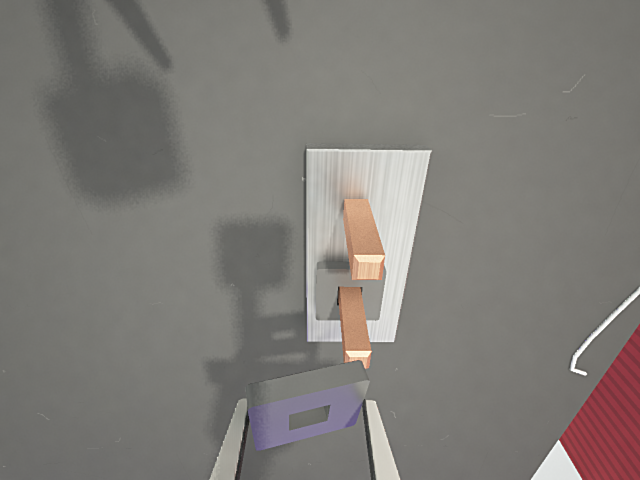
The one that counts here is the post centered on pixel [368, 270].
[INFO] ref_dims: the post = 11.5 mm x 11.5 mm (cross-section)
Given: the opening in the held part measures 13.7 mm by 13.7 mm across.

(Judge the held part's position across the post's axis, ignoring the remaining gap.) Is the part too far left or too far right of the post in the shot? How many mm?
Left, 26.3 mm

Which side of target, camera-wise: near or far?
Far.

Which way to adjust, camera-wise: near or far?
Near.

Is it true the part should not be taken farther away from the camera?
Yes

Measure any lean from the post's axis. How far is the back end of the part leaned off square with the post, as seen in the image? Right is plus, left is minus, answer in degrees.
13°

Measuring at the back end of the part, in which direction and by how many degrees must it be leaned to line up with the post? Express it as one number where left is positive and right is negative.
+13°

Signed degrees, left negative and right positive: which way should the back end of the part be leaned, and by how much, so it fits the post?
-13°

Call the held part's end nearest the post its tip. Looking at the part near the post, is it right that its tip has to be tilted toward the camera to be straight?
No
